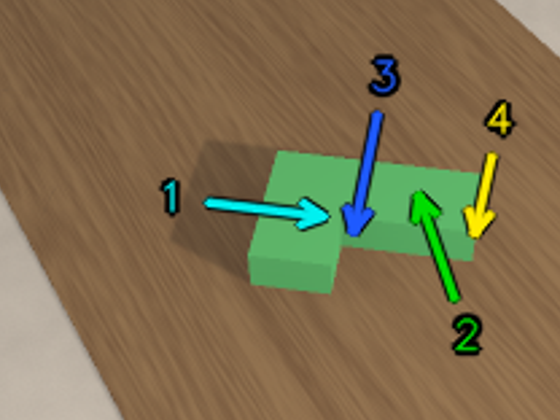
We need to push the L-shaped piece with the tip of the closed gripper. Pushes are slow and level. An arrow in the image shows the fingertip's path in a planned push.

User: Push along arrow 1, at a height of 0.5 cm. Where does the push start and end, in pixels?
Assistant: From (208, 202) to (323, 216)

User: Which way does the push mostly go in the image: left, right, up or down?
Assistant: right

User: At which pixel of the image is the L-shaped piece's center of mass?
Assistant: (356, 214)

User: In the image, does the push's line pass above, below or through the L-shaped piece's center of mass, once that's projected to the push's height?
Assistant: Through it

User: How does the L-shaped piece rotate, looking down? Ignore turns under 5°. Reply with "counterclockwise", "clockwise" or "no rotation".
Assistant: no rotation
